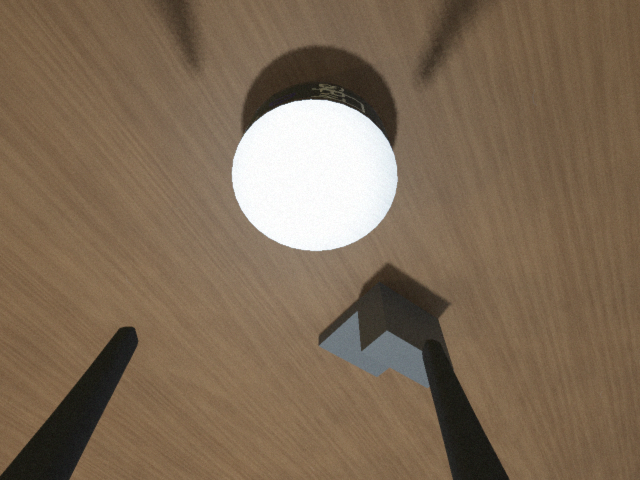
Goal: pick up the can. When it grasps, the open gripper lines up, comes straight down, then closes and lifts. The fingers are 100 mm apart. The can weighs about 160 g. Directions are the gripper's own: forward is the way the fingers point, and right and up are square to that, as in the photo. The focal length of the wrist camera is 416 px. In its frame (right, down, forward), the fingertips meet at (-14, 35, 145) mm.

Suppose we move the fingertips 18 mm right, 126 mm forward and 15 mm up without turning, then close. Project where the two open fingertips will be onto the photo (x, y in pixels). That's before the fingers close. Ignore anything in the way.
(245, 156) and (417, 164)

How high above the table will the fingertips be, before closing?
3 mm

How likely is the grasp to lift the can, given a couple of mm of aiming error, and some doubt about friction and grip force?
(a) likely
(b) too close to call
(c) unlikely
b
